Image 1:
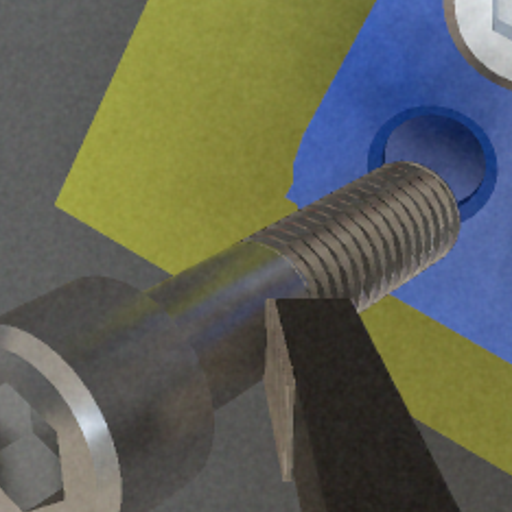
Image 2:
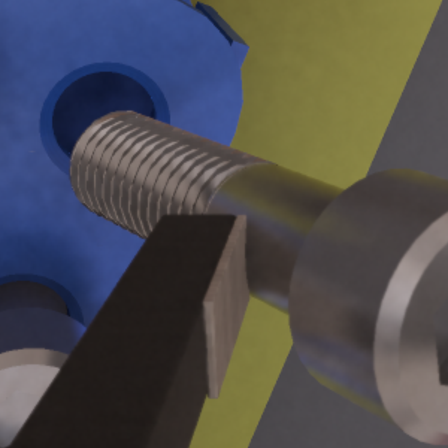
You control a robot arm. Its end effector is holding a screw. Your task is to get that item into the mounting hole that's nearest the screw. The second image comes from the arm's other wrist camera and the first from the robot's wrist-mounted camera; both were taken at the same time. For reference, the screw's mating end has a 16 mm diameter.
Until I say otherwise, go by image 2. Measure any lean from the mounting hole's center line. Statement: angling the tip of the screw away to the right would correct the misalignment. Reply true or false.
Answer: true
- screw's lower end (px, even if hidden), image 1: (412, 211)
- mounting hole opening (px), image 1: (431, 167)
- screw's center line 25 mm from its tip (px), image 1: (316, 269)
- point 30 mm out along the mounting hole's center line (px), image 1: (402, 232)
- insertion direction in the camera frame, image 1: [0.33, -0.29, 0.90]
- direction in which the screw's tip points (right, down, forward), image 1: [0.65, -0.27, 0.72]
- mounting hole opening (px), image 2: (105, 124)
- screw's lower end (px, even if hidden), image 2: (118, 163)
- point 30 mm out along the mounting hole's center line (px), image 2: (125, 181)
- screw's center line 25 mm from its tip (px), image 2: (206, 202)
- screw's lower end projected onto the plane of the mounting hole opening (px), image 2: (105, 124)
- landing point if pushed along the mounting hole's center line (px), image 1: (432, 167)
